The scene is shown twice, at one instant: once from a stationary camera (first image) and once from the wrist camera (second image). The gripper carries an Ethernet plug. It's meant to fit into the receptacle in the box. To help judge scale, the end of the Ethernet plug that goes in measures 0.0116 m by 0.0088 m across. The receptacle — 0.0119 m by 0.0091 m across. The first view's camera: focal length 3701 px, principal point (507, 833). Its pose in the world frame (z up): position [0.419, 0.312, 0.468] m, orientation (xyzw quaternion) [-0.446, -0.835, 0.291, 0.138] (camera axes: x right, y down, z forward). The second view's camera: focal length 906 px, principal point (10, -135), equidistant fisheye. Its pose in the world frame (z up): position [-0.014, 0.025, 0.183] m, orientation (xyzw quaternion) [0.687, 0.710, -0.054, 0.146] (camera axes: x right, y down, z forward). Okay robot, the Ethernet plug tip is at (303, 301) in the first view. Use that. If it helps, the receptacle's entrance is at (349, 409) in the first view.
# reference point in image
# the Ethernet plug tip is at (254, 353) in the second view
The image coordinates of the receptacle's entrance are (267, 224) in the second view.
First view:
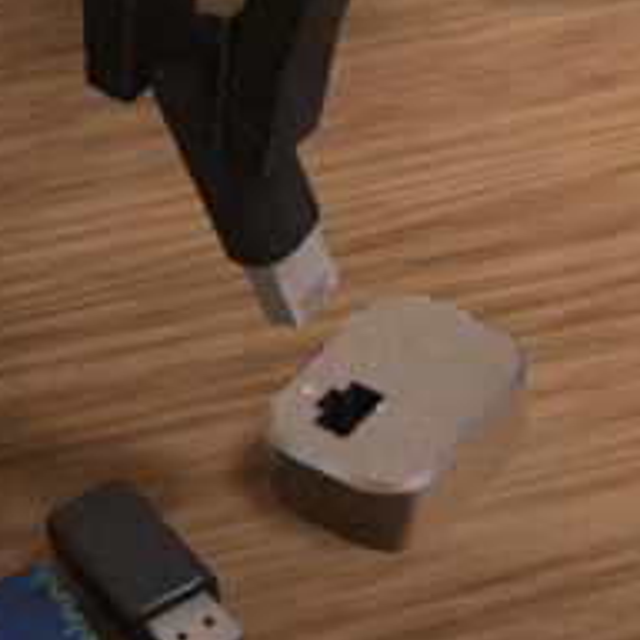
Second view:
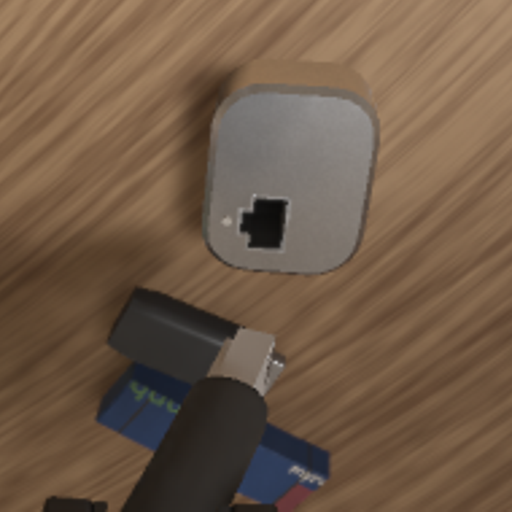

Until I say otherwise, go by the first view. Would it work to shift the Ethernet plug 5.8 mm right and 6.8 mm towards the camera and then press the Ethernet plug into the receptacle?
Not yet. That move goes the wrong way. Swing the Ethernet plug's tail end 14.2° right and 3.7° towards the camera, pivoting on its tip. Move the Ethernet plug 5.8 mm right and 6.8 mm away from the camera. Then slide it straight in.

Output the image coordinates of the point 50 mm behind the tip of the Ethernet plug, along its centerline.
(198, 61)

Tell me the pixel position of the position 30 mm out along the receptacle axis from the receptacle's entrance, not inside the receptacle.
(337, 280)

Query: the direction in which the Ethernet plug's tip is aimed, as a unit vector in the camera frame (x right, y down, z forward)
[0.28, 0.62, 0.74]

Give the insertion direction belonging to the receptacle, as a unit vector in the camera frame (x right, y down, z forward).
[0.03, 0.61, 0.79]

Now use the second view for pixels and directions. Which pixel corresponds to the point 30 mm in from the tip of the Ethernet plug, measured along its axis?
(196, 473)

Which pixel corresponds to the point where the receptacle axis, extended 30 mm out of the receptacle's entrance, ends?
(262, 305)

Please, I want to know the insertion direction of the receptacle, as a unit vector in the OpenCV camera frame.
[0.28, -0.12, 0.95]

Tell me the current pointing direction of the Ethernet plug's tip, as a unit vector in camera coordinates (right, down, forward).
[0.49, -0.22, 0.84]

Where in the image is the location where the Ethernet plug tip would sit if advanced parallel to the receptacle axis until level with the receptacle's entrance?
(262, 260)

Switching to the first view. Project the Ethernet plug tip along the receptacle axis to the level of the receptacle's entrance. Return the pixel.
(317, 442)

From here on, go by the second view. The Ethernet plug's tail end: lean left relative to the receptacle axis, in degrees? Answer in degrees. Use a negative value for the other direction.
13.6

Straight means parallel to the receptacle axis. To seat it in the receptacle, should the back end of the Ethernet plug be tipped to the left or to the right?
right
